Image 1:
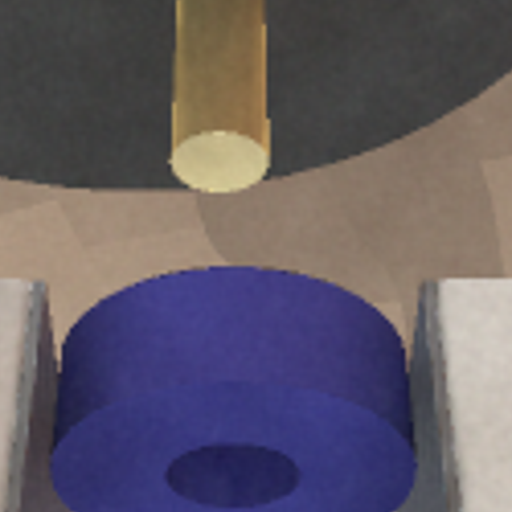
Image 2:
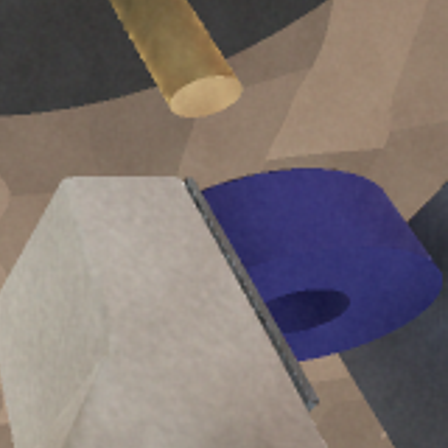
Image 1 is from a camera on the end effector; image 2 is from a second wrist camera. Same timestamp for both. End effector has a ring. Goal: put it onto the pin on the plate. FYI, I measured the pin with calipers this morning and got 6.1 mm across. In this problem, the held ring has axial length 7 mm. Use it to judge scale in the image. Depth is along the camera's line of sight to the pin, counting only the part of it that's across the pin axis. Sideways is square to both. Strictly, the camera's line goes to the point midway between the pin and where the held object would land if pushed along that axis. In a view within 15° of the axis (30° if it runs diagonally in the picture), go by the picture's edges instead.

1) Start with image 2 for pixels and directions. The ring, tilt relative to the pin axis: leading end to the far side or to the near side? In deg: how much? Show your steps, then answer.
If it were straight, the ring would be seen about 65° from end-on
It's seen about 65° from end-on
Its rear end leans 65 - 65 = 0°
Final answer: 0°
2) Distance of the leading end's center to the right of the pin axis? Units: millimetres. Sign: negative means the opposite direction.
-2.3
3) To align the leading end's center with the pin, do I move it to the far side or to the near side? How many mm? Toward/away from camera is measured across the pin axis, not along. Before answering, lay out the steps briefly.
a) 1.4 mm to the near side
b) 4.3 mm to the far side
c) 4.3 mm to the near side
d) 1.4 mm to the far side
Image 2: leading end at (252, 233), pin at (205, 97)
Image 1: leading end at (233, 361), pin at (219, 162)
Let g be the gap along the axis, d the offset away from image 2's camera, and s the offset to the right in image 2
s ≈ -2.3 mm
In image 2 it looks 11.4 mm out along the axis: 0.86 g + 0.51 d + 0.01 s = 11.4
In image 1 it looks 0.9 mm across the axis (right is positive): 0.62 d + 0.78 s = 0.9
Solving: g = 10.7 mm, d = 4.3 mm
Final answer: c
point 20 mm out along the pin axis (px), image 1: (216, 475)
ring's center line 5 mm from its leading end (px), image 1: (233, 442)
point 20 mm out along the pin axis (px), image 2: (334, 310)
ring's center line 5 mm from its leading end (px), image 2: (284, 288)
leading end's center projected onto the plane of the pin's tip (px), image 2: (192, 128)
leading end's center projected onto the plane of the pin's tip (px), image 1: (233, 208)
